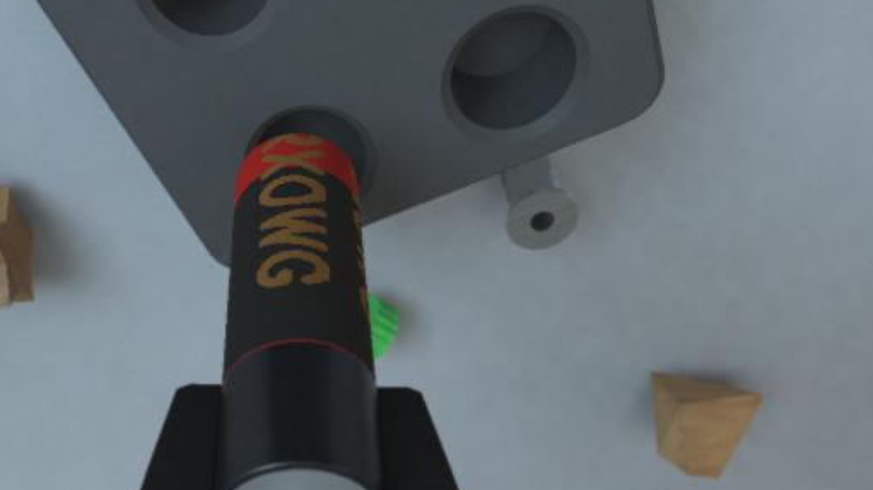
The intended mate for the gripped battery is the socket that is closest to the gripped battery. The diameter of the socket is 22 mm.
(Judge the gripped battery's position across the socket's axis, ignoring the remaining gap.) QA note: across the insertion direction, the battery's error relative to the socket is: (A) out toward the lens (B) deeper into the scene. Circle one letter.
A
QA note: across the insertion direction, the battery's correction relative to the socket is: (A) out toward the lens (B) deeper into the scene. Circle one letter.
B
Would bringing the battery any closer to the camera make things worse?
Yes
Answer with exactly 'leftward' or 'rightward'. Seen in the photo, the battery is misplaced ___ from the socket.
leftward
